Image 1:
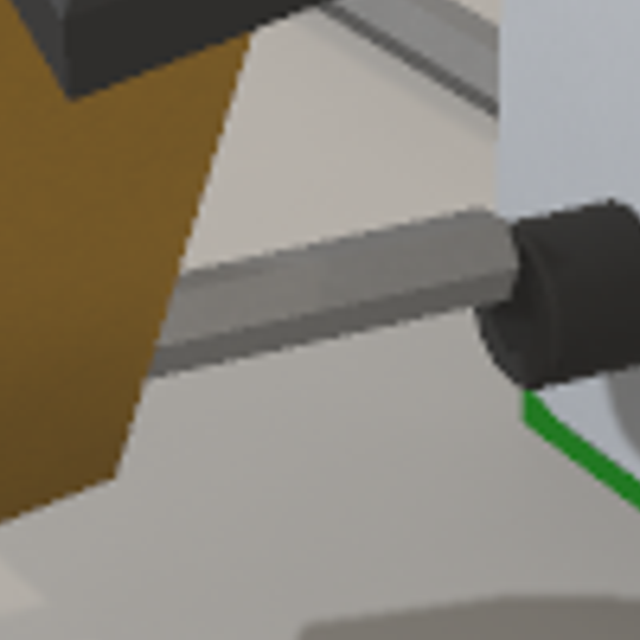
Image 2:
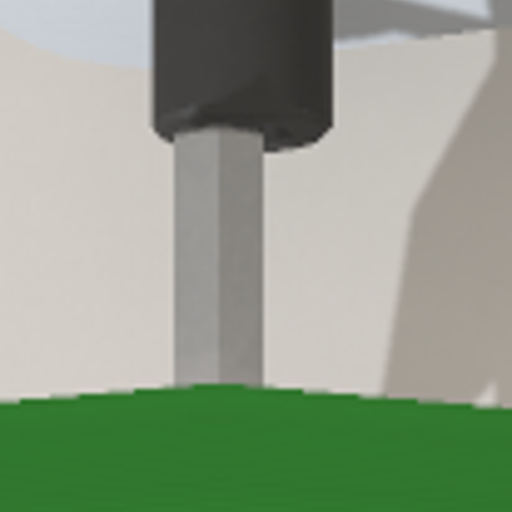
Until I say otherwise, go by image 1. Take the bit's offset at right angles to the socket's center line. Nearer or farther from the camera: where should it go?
farther

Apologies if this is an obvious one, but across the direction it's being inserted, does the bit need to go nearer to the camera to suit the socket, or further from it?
further

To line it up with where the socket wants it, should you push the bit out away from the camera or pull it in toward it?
Push out

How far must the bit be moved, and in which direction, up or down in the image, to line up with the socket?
3.3 mm down
